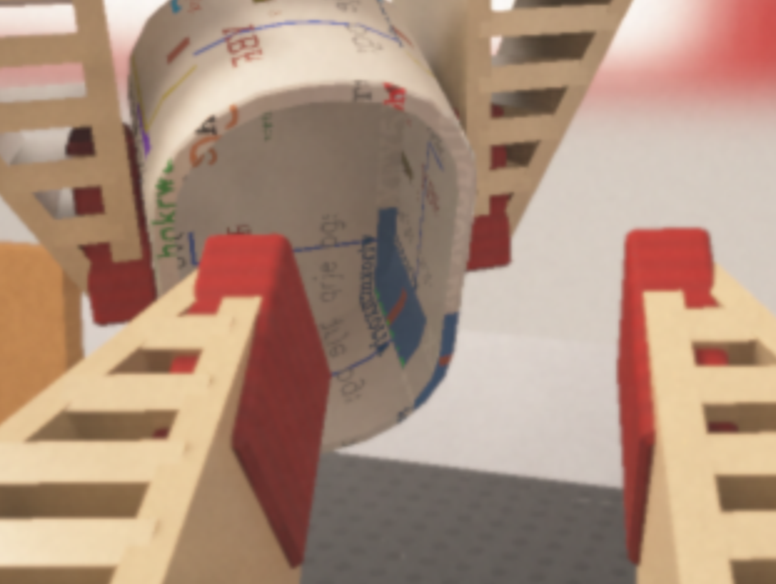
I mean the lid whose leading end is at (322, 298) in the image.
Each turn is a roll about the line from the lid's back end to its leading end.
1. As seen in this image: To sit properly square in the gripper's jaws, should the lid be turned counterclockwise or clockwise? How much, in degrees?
0°
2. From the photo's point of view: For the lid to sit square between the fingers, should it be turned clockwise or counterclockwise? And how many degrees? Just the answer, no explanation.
0°
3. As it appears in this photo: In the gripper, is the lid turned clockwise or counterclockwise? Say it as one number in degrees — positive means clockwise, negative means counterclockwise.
0
